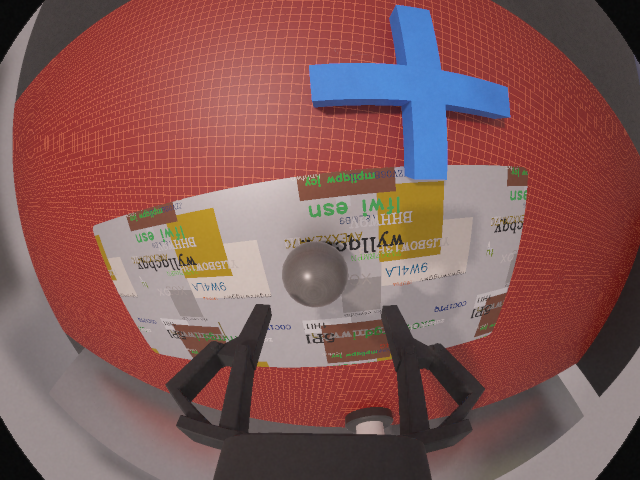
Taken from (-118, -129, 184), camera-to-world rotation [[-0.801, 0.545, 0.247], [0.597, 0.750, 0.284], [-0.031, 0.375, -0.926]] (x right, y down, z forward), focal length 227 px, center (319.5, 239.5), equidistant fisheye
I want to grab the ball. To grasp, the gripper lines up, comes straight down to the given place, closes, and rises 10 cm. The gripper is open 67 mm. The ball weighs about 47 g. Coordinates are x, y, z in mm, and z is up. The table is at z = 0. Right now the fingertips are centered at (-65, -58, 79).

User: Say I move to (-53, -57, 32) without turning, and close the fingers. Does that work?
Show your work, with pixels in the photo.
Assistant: Open fingertips: (273, 280) and (357, 281)
Their height above the table: 32 mm
Way in: clear.
The fingers overlap it by 21 mm from their tips.
Width at the pads: 51 mm
Once gripped, the pads press on it about 10° from head-on.
Weight: about 47 g
Center of mass: (315, 274), 4 mm horizontally from the middle of where it's gripped
The pads can hold that.
Answer: Yes.

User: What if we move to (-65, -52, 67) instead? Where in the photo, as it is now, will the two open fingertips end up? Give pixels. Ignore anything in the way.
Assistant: (280, 305) and (382, 305)

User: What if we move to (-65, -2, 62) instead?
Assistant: (325, 341) and (408, 338)

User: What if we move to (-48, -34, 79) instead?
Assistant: (276, 342) and (375, 343)

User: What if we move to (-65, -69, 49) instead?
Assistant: (269, 273) and (365, 274)

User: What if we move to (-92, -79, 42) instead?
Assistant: (291, 237) and (389, 238)

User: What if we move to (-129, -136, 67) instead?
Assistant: (270, 130) and (402, 131)

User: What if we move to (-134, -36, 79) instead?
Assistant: (390, 279) and (484, 274)
